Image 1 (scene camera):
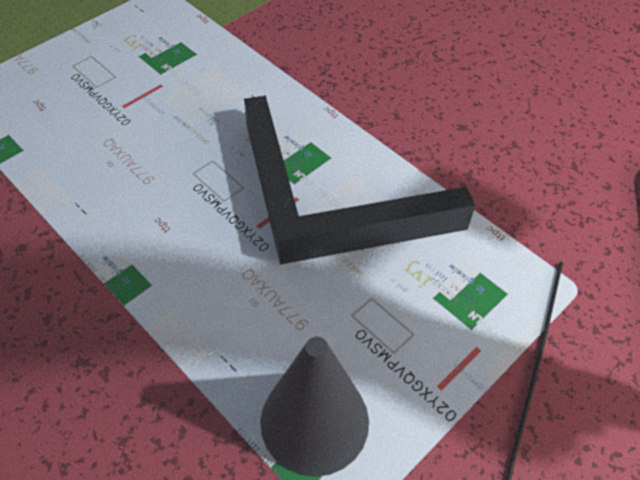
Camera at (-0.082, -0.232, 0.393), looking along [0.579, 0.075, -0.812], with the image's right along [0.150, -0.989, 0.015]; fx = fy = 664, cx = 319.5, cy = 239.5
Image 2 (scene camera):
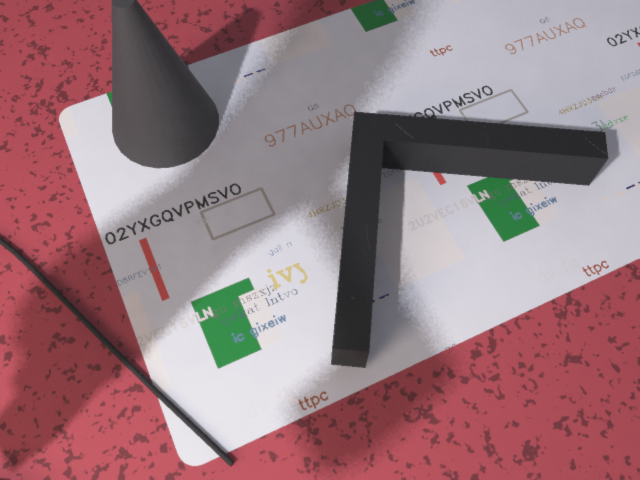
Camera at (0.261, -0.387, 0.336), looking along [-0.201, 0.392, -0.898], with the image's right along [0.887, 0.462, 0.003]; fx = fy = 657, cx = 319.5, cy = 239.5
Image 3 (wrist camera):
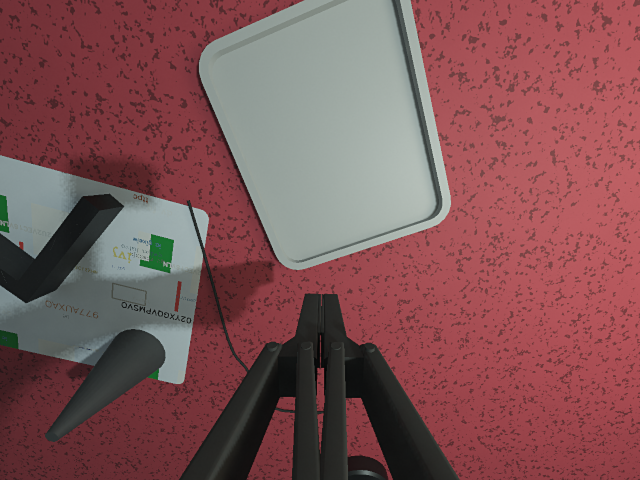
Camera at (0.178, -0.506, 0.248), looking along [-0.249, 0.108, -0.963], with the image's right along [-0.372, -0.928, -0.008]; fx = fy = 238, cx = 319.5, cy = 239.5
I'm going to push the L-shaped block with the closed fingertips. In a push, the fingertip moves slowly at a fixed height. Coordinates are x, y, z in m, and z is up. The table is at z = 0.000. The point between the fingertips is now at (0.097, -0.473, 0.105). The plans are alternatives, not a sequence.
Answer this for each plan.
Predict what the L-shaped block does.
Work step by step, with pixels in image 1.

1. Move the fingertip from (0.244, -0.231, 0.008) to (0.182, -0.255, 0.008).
Center of mass: (323, 196)
Path: (375, 191) to (401, 262)
Looking along the push, its line passes 0.041 m left of the center of mass.
Pushing on the left turns it clockwise.
Answer: It slides, and turns clockwise by about 25° (seen from above).

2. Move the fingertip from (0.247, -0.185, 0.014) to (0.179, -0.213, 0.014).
Center of mass: (323, 196)
Path: (316, 174) to (340, 253)
The line of the push goes through the center of mass.
That leaves almost no lever to turn it.
Answer: It slides along with almost no turn.
